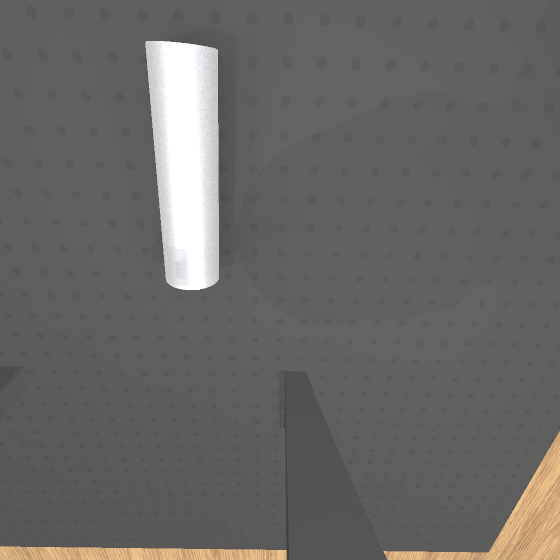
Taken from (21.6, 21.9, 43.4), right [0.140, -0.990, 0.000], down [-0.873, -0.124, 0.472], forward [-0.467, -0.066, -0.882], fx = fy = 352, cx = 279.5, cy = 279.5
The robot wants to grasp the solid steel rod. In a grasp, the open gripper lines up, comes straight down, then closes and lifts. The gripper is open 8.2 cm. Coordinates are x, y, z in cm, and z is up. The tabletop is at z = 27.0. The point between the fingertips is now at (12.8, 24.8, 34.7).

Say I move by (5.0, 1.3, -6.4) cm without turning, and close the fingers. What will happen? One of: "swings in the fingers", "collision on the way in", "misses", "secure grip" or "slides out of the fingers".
secure grip

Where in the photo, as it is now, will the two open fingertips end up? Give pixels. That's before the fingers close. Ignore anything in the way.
(70, 174) and (266, 179)

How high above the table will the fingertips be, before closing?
1.3 cm
